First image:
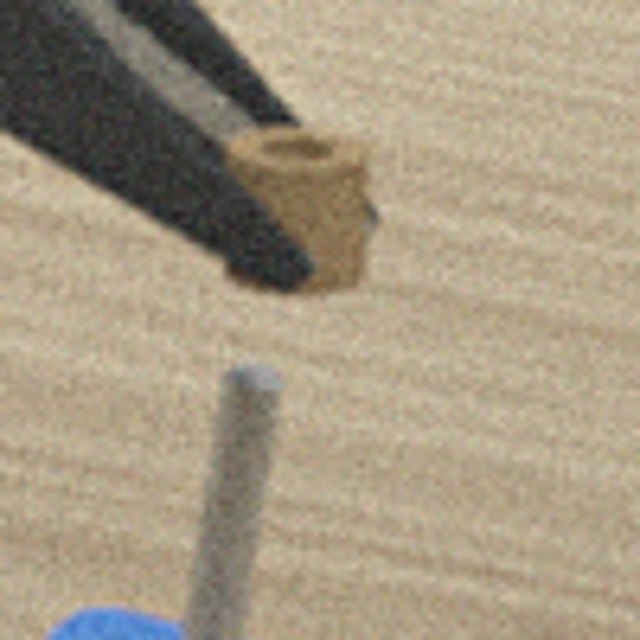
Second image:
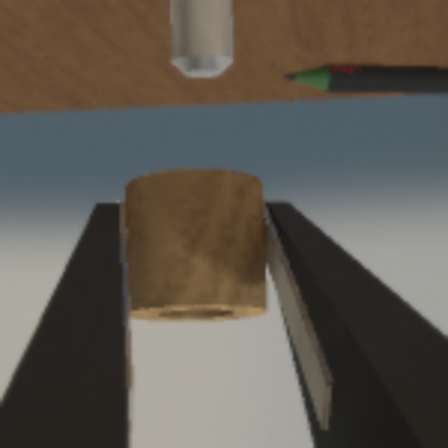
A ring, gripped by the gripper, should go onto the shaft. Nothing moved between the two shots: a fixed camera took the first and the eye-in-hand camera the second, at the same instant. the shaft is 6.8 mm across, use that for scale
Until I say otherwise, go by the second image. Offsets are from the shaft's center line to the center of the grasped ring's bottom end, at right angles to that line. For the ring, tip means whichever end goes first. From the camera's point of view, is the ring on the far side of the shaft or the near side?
The far side
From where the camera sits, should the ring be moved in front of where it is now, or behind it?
in front
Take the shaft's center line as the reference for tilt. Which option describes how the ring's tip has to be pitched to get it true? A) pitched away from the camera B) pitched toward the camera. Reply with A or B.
B
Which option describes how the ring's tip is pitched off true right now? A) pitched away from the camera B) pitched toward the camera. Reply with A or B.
A
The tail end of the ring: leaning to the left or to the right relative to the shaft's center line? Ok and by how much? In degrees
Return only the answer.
Right, 1 deg
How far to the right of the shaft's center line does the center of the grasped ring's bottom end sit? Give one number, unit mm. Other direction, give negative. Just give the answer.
-1.1
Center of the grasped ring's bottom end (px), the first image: [294, 276]
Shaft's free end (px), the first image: [255, 367]
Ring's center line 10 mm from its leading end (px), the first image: [297, 187]
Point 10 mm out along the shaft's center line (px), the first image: [268, 282]
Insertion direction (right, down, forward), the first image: [-0.10, 0.93, 0.35]
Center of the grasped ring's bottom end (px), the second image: [193, 184]
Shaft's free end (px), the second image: [202, 73]
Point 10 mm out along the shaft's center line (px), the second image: [204, 164]
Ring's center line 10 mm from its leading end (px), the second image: [195, 274]
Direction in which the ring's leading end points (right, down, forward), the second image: [0.00, -0.95, 0.32]
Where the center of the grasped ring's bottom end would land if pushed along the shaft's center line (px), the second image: [192, 79]
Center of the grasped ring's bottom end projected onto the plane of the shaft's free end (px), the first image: [278, 377]
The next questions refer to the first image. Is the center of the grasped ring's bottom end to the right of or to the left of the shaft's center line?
Right
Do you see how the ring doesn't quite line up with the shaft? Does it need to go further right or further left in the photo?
It needs to go further left.
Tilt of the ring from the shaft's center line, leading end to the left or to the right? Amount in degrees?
Right, 7 deg
